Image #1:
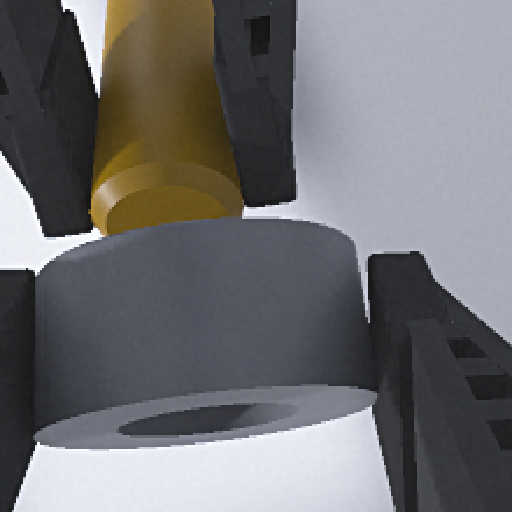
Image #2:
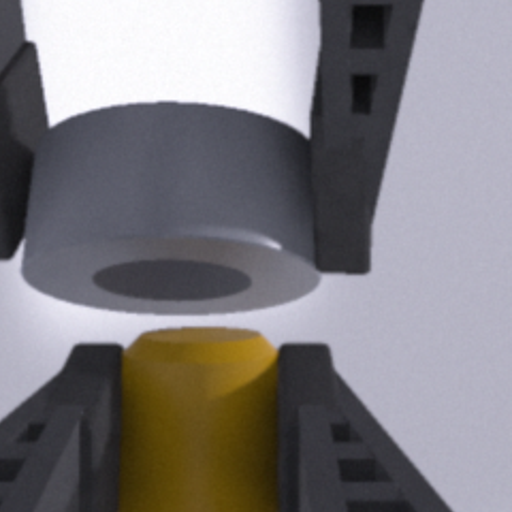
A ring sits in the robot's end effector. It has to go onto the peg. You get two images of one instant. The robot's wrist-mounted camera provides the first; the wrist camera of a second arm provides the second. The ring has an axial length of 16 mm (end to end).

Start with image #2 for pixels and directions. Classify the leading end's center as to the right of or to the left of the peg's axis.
left
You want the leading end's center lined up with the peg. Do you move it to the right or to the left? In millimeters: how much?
3.6 mm right
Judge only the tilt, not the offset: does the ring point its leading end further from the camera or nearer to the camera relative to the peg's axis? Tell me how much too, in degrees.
19° nearer
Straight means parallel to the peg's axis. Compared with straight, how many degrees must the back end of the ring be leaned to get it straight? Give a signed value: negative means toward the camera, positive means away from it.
-19°
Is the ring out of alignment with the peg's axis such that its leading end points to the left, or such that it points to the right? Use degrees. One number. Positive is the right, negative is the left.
-1
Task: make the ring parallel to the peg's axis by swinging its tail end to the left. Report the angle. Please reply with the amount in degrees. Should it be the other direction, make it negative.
+1
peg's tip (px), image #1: [167, 224]
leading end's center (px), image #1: [197, 266]
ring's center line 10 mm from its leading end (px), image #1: [204, 358]
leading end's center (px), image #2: [172, 281]
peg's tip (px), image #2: [200, 334]
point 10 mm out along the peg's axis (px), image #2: [201, 250]
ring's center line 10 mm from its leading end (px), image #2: [176, 204]
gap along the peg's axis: 6.2 mm
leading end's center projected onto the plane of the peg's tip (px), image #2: [171, 333]
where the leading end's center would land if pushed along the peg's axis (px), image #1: [197, 221]
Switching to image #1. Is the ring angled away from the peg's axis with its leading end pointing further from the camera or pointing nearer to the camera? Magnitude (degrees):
19° nearer
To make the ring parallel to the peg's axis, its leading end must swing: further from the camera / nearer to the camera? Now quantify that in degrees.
19° further
